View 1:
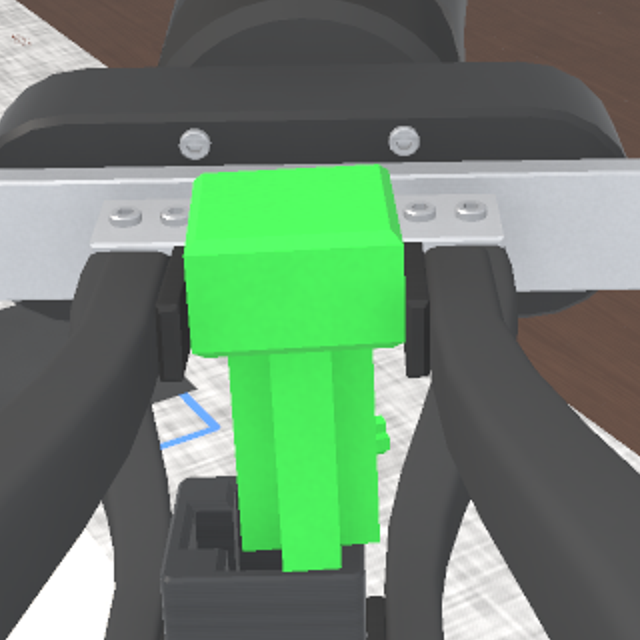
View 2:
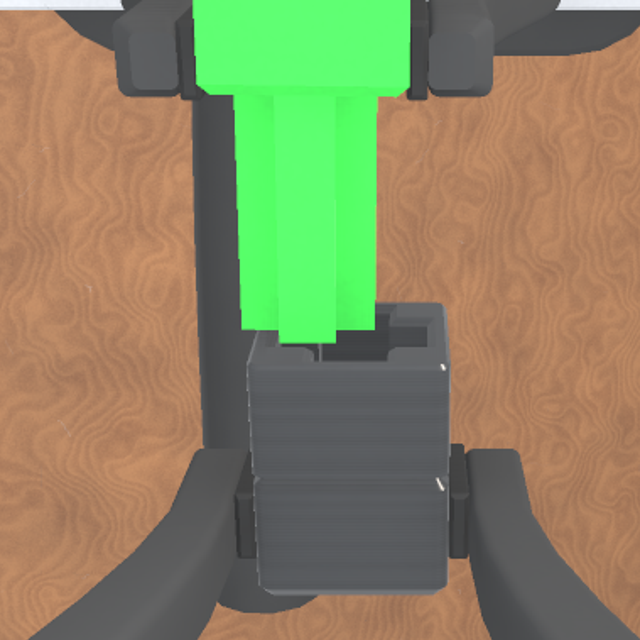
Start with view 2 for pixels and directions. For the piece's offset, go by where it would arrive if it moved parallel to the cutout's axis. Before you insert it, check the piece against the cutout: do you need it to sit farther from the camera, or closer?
Closer
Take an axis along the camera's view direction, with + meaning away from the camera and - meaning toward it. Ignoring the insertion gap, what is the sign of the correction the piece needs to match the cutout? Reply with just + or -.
-
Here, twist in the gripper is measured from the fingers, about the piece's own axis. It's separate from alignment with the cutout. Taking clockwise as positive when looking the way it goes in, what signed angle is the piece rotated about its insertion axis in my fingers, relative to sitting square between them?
-3°
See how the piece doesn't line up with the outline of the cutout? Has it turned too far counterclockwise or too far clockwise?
counterclockwise
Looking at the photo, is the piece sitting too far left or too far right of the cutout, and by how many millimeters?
Too far left, 4.3 mm
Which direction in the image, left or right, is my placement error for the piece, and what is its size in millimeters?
Left, 4.3 mm
